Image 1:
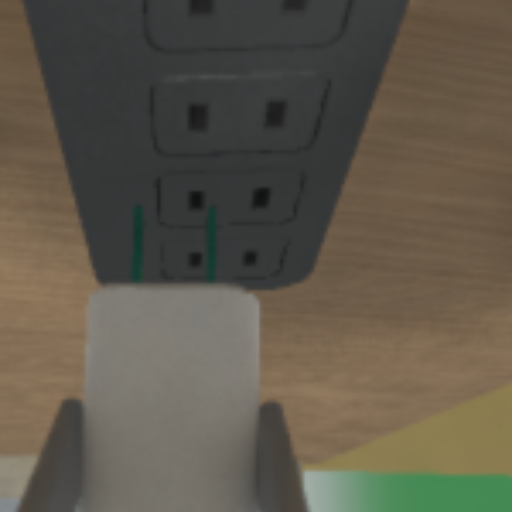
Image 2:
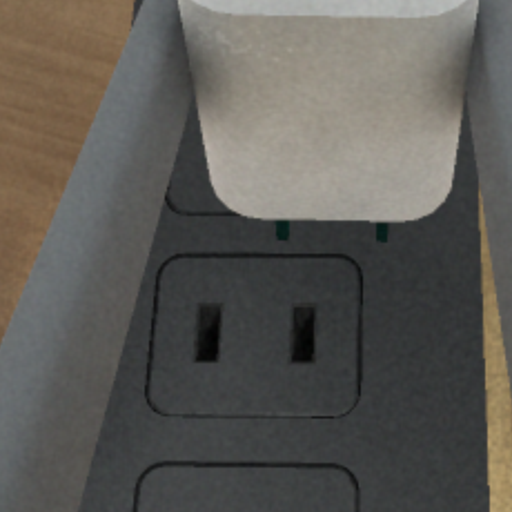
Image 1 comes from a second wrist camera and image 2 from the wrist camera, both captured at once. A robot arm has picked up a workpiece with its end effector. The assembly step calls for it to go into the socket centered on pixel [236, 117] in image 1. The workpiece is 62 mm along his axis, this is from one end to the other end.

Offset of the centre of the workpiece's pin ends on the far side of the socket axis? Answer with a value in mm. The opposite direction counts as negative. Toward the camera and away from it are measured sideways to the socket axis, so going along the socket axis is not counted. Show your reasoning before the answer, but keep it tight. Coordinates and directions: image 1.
Image 1: tip at (175, 213), socket at (236, 117)
Image 2: tip at (332, 219), socket at (255, 332)
Let g be the gap along the axis, d the offset away from image 1's camera, and s the offset to the right in image 1
s ≈ -11.1 mm
In image 1 it looks 14.9 mm out along the axis: 0.85 g + 0.53 d + 0.02 s = 14.9
In image 2 it looks 10.8 mm out along the axis: 0.36 g + 0.89 d + 0.26 s = 10.8
Solving: g = 11.0 mm, d = 10.9 mm
Answer: 10.9
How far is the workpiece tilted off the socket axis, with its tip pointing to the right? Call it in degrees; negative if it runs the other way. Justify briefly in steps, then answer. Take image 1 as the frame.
Tip at (175, 213)
50 mm back along its center line: (169, 496)
If it were straight, that would be at (184, 496)
The difference has a component of 15.0 px to the left
At about 6.11 px/mm, that's 15.0 / 6.11 = 2.5 mm
Its back end leans asin(2.5 / 50) = 3° that way, so its tip points to the right
Answer: 3
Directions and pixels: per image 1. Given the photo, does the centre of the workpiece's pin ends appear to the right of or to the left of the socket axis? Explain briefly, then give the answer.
Tip at (175, 213), socket at (236, 117)
Gap along the axis ≈ 11.1 mm
Pushed straight in, it lands at (173, 155)
Its miss has a component of 64.7 px to the left
Scale that way ≈ 5.84 px/mm
Offset = 64.7 / 5.84 = 11.1 mm
Answer: Left
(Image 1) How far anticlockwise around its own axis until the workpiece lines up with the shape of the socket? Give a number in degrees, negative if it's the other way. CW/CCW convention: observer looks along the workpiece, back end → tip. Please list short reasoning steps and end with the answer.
Across its tip, its midline runs from (135, 212) to (216, 213)
Matched to the socket, that would run from (135, 212) to (216, 213)
So it's rolled about 0°
Answer: 0
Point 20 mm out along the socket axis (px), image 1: (242, 229)
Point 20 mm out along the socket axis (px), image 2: (238, 273)
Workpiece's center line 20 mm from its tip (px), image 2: (331, 147)
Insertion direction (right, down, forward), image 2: [0.06, 0.54, 0.84]
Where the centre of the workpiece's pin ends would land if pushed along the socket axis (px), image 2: (337, 254)
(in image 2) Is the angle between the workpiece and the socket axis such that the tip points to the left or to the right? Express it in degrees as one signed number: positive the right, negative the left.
-3
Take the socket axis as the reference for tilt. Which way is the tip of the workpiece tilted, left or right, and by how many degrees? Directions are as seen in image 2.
Left, 3 degrees
